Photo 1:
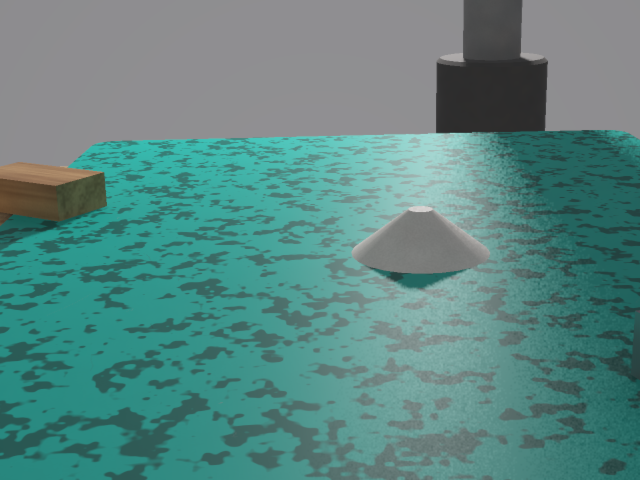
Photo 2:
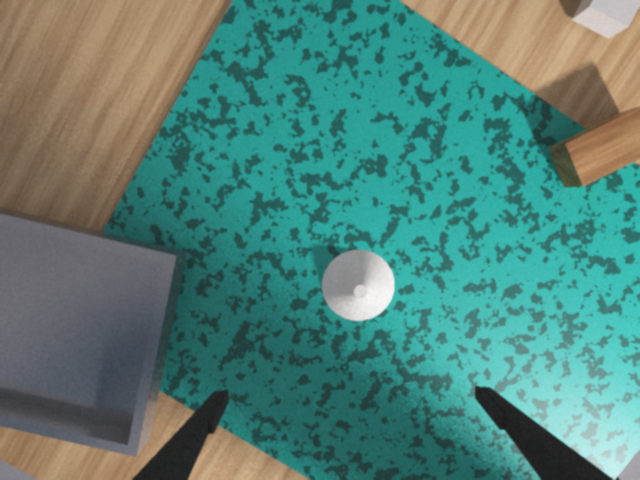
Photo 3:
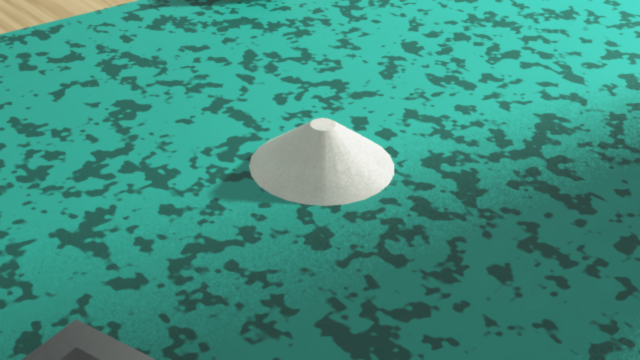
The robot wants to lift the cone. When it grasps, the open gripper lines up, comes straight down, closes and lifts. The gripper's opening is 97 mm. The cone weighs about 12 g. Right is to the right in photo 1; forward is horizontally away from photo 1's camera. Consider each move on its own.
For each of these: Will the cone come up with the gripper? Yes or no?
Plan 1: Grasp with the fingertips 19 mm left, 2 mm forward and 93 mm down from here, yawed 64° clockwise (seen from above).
No
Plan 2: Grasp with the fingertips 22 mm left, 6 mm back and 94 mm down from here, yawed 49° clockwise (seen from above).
No
